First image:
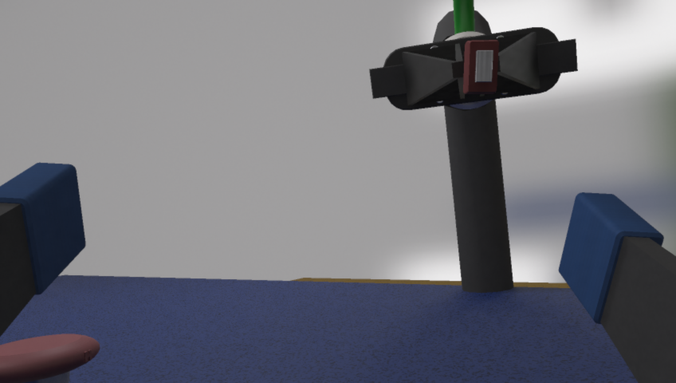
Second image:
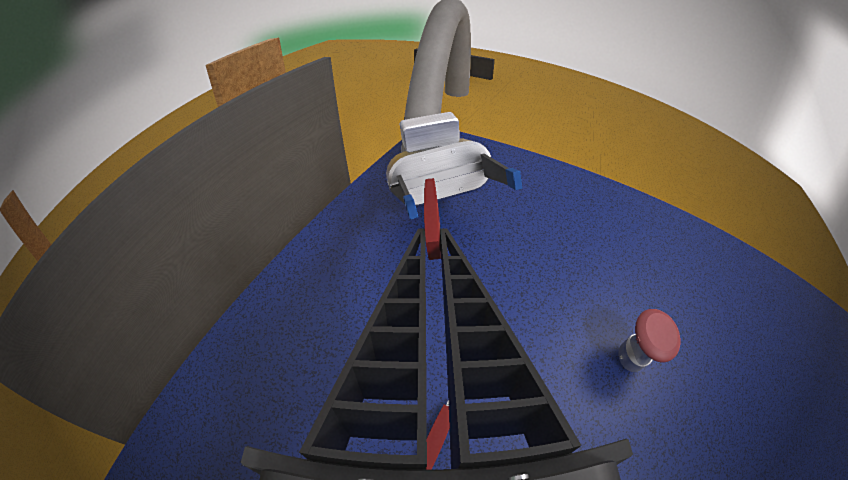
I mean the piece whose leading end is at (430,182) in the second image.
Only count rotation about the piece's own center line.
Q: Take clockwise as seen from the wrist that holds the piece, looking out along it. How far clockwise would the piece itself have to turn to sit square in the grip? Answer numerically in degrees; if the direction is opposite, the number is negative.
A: +7
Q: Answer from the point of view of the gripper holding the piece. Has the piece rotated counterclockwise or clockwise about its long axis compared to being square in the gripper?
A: Counterclockwise
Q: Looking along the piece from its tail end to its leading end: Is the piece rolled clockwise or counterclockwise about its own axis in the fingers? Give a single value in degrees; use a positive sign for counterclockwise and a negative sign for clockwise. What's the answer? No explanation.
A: +7
